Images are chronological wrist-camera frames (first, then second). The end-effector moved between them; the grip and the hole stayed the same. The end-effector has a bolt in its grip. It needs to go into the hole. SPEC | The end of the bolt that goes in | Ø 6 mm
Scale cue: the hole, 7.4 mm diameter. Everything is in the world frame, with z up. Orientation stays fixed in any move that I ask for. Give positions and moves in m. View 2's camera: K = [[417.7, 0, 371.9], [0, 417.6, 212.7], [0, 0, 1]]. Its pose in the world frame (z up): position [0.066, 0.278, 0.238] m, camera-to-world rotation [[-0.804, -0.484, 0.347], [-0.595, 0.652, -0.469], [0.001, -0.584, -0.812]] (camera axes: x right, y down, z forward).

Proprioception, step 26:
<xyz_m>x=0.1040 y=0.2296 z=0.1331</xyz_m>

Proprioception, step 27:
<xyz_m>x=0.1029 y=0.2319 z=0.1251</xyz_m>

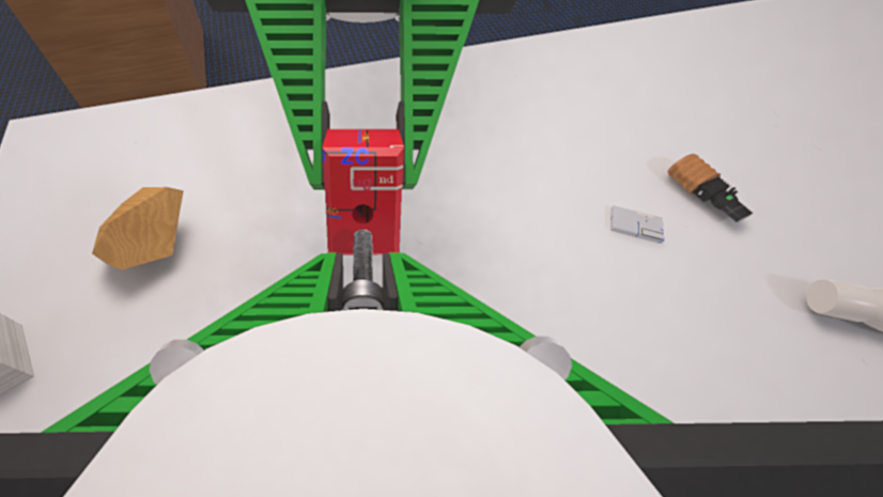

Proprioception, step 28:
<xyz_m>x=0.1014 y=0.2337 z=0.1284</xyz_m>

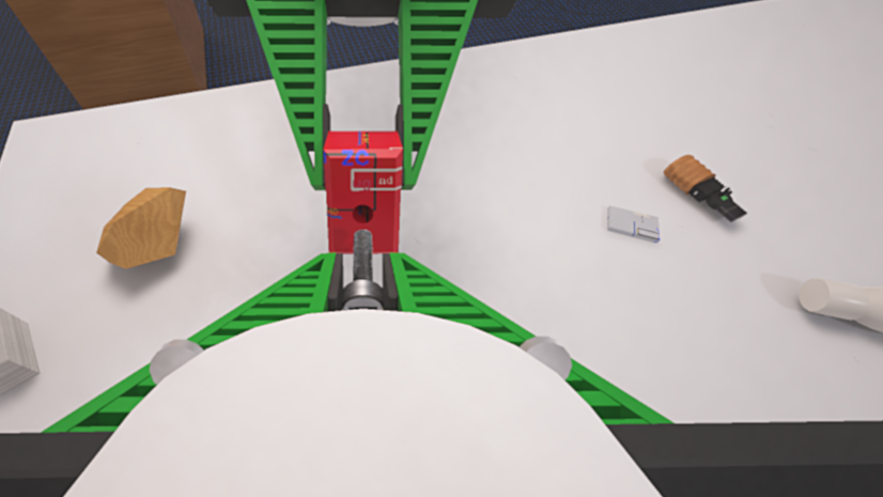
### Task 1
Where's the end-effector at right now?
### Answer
x=0.1014 y=0.2337 z=0.1284
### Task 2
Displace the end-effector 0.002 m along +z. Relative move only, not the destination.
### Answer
x=0.0000 y=0.0000 z=0.0020
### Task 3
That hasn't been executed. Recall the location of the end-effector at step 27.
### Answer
x=0.1029 y=0.2319 z=0.1251
